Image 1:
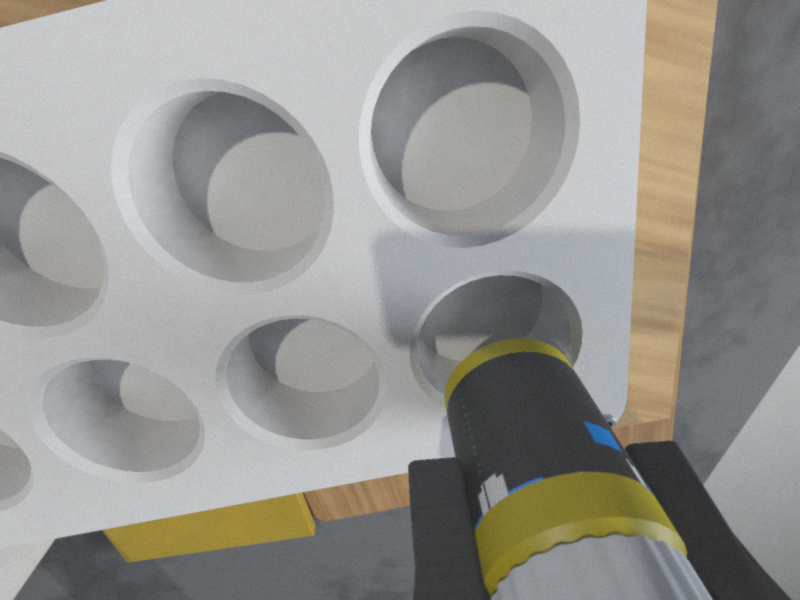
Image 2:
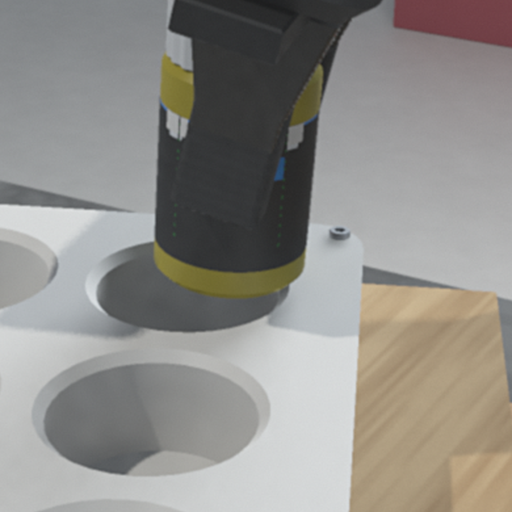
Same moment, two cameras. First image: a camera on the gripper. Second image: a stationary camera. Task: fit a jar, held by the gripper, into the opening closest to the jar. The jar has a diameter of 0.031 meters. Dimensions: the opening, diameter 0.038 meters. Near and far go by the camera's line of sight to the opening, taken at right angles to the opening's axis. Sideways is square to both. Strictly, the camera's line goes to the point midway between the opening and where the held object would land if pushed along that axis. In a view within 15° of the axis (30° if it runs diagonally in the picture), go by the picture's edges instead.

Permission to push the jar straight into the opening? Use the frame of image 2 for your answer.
Not yet. Swing the jar's tail end 3° to the left, pivoting on its leading end. Shift the jar 8.3 mm to the left. Then guide it straight in.
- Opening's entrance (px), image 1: (495, 350)
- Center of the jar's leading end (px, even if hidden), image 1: (506, 386)
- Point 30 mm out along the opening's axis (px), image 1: (537, 444)
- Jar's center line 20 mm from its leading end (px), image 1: (532, 452)
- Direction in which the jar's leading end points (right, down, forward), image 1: [-0.05, -0.50, 0.87]
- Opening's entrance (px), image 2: (188, 282)
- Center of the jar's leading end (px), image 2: (229, 267)
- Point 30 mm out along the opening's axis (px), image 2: (188, 147)
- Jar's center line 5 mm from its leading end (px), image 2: (230, 245)
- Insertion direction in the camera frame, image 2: [-0.05, 0.89, 0.45]
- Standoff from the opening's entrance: 3.8 mm
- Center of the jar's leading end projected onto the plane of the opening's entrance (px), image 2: (228, 283)
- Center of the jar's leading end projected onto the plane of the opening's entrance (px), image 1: (502, 376)
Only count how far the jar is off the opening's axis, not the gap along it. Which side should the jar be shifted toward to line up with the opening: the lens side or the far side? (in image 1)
the lens side
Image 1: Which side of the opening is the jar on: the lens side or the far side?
the far side
